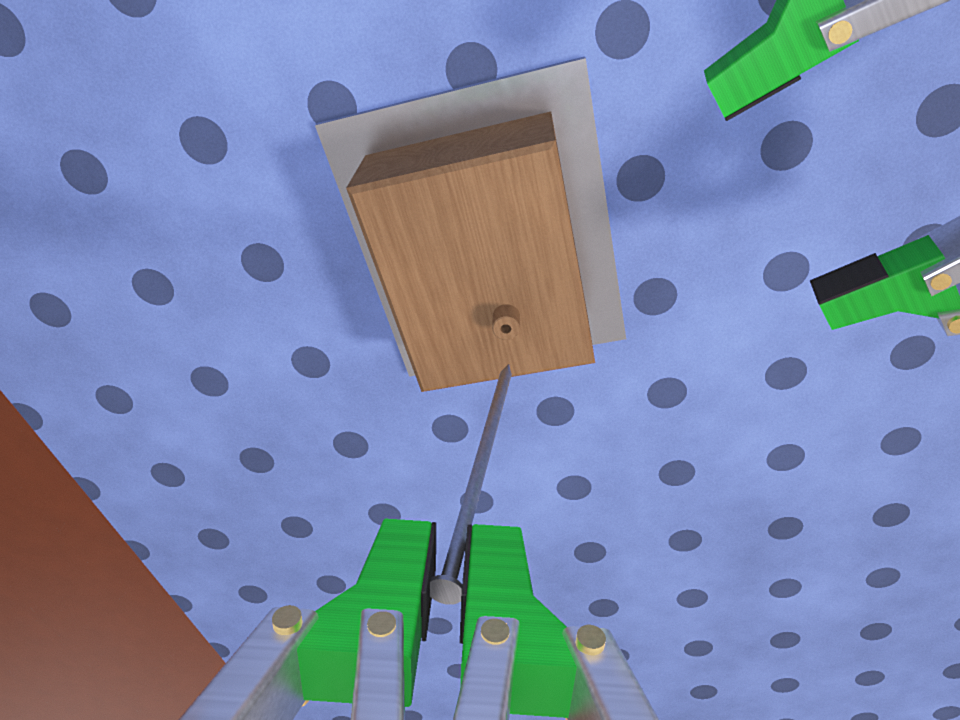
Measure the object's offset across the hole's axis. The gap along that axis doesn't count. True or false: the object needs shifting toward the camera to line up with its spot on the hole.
False

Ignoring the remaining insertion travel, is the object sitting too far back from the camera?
No.

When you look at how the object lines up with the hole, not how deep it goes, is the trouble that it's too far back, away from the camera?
No

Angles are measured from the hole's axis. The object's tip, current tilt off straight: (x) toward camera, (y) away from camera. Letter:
y

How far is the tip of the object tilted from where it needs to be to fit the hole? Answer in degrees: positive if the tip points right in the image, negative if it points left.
+8°

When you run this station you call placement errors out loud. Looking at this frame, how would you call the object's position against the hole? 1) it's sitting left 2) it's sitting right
2
